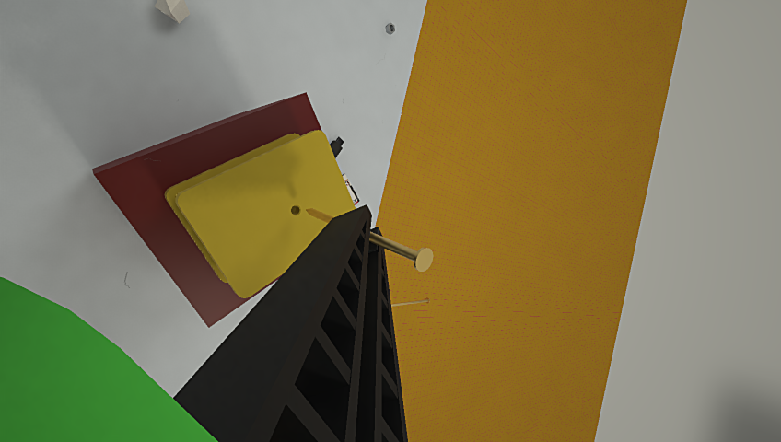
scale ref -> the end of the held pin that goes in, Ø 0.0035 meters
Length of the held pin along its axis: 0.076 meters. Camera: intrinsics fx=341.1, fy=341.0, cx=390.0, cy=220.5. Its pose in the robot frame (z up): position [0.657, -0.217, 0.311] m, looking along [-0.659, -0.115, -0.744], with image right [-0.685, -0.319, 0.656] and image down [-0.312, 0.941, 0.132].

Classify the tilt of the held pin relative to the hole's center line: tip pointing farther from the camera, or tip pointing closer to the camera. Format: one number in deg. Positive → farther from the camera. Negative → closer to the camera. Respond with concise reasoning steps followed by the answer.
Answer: Tip at [306, 209]
50 mm back along its center line: [372, 237]
If it were straight, that would be at [372, 224]
The difference has a component of 3.6 px farther from the camera
At about 2.16 px/mm, that's 3.6 / 2.16 = 1.7 mm
Its tail end leans asin(1.7 / 50) = 2° that way, so its tip points closer to the camera
=> -2
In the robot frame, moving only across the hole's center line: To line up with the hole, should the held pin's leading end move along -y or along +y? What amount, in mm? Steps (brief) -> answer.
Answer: Move down in the image ≈ 1.5 mm, along [-0.13, 0.99, 0.00]
Move farther from the camera ≈ -0.7 mm, along [-0.99, -0.13, 0.00]
y: 1.5 × 0.99 + -0.7 × -0.13 = 1.6 mm
=> +y, 1.6 mm
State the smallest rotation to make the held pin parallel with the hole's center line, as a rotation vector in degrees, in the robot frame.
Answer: [5, 3, 0]
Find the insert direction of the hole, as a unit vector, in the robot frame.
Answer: [0.00, 0.00, -1.00]
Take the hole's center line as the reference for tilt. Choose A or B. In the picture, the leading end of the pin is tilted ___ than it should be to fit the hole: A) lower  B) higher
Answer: B
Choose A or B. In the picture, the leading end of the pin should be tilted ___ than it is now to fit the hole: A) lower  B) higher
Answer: A
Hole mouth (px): [295, 210]
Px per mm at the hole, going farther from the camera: 1.9
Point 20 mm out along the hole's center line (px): [316, 215]
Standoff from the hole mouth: 8.6 mm
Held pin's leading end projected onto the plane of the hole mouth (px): [297, 207]
